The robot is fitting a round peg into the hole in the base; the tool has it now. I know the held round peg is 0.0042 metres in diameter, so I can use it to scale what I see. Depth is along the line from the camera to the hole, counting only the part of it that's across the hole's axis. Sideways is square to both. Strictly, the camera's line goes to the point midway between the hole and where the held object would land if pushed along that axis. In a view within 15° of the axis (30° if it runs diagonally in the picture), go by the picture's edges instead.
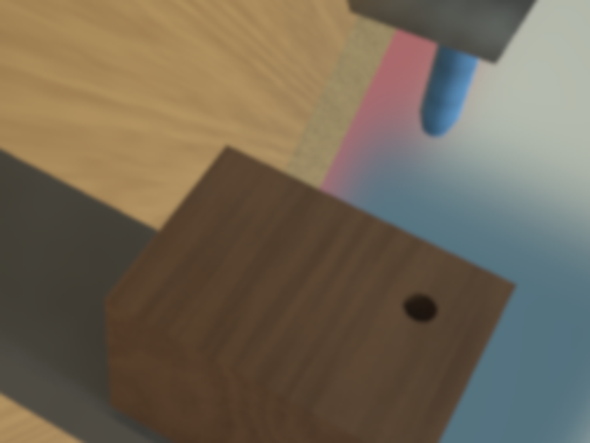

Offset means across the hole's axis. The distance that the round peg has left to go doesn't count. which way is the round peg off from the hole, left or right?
left
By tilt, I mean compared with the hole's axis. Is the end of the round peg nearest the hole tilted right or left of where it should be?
right
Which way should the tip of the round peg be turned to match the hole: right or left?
Left
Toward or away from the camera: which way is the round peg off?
Away from the camera
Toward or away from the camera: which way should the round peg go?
Toward the camera
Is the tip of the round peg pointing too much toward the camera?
No
